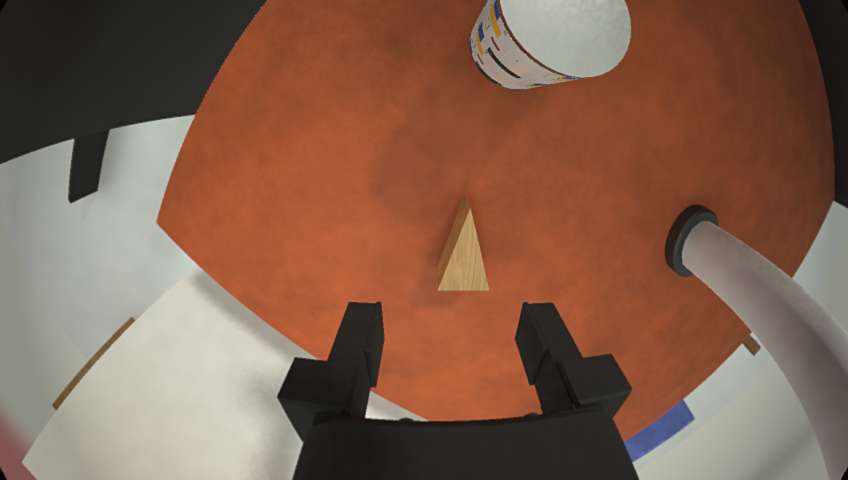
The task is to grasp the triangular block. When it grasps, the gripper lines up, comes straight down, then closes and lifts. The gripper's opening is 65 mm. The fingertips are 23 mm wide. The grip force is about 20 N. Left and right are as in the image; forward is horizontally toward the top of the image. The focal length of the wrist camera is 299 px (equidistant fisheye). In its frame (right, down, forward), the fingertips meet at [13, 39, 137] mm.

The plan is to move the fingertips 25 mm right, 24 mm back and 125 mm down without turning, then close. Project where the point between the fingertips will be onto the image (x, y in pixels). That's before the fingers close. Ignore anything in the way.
[469, 251]

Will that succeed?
Yes

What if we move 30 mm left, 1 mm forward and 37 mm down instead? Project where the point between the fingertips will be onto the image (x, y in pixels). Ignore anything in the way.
[396, 279]

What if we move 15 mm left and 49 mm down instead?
[422, 270]
